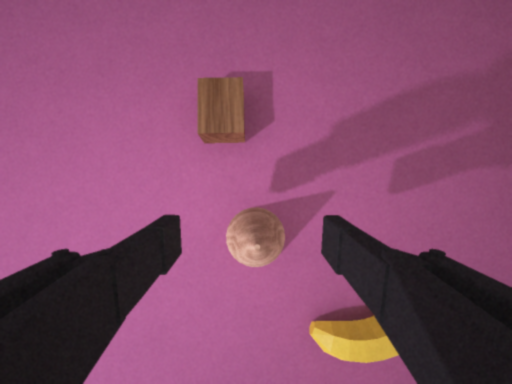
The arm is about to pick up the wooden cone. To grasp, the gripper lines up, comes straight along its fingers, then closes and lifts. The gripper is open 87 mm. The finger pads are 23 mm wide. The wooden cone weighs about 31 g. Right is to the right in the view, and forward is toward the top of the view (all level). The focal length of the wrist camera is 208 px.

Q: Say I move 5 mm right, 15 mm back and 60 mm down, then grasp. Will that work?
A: Yes
